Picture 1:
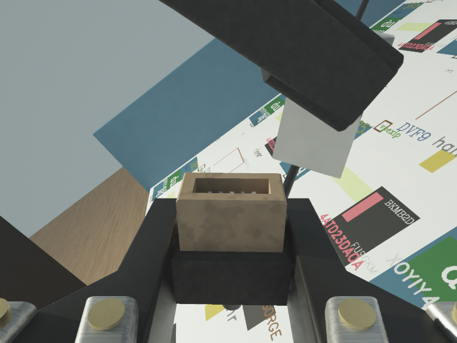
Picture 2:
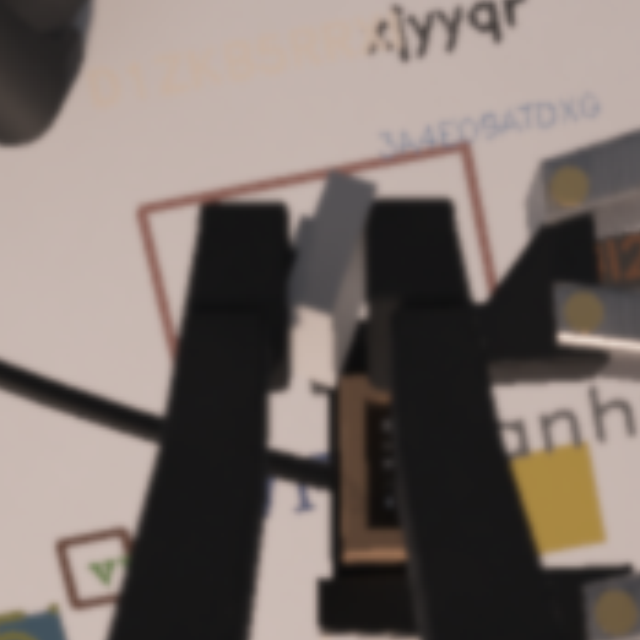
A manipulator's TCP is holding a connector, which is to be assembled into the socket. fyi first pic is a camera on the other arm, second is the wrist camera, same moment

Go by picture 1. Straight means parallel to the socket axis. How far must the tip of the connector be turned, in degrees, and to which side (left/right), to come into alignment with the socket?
9 degrees, right
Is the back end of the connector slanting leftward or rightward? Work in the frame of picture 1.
It slants rightward.
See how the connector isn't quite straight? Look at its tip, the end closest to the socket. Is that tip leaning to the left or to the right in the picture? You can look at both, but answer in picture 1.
Left
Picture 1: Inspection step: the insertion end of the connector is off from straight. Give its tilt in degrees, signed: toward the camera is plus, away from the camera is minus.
2°
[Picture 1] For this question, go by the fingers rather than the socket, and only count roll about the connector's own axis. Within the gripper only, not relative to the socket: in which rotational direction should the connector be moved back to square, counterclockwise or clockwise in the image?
Counterclockwise
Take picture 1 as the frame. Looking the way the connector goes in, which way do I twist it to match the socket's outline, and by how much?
Counterclockwise, 20°
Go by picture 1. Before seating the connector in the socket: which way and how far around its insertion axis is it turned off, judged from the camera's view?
clockwise 20°
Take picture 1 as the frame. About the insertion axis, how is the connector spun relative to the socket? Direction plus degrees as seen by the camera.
CW 20°
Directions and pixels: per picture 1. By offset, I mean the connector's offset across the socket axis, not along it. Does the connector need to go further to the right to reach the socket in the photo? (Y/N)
N
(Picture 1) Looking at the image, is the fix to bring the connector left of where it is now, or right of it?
The fix is to bring it left.
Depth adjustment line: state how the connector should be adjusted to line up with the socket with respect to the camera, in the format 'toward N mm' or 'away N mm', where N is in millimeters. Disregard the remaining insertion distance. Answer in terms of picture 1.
toward 7 mm
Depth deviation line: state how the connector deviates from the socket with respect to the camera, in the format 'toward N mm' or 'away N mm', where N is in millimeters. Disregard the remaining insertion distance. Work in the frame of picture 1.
away 7 mm
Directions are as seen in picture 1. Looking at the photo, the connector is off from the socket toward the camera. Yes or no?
No
